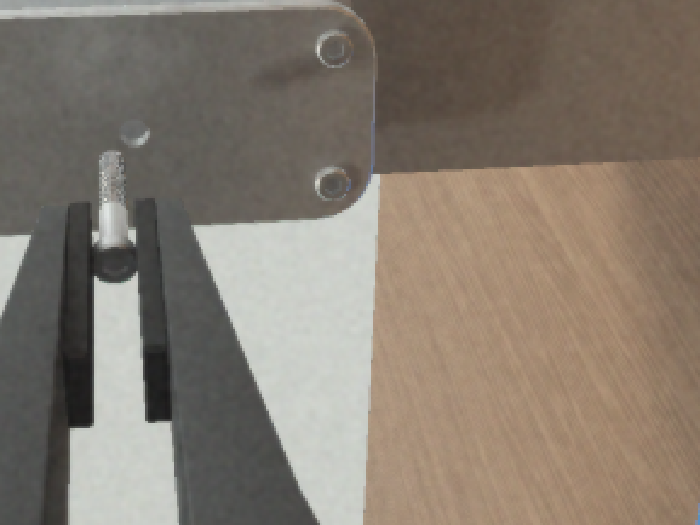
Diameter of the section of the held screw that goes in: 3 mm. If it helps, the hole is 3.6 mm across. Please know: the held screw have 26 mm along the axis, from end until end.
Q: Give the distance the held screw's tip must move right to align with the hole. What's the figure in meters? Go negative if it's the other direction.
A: 0.003

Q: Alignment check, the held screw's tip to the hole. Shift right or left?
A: right

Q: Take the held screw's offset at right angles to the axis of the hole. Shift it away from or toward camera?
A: Away
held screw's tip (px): (111, 161)
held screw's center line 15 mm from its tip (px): (113, 218)
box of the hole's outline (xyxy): [119, 119, 148, 146]
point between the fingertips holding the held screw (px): (113, 232)
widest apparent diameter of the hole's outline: 29 px
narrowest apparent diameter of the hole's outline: 27 px
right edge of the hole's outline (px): (148, 132)
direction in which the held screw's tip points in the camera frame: [-0.14, -0.42, 0.90]

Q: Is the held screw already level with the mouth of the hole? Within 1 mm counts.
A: no
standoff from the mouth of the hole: 0.013 m
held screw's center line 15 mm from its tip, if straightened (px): (113, 218)
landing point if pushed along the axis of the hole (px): (110, 120)
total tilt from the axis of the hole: 0°
